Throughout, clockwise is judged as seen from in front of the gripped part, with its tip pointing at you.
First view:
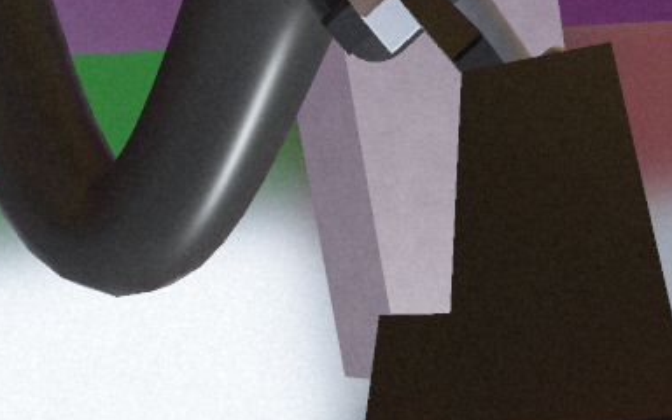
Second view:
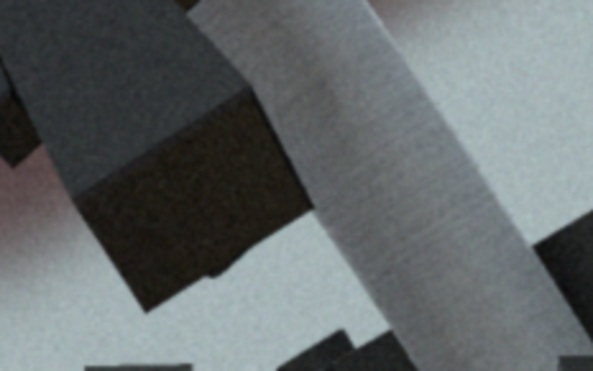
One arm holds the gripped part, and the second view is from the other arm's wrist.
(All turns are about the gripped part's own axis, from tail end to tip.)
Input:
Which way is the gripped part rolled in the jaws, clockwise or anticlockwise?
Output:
Clockwise
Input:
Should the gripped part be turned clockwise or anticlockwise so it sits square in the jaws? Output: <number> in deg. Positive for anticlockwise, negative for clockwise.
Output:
10
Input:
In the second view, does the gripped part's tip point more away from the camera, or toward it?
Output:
Toward
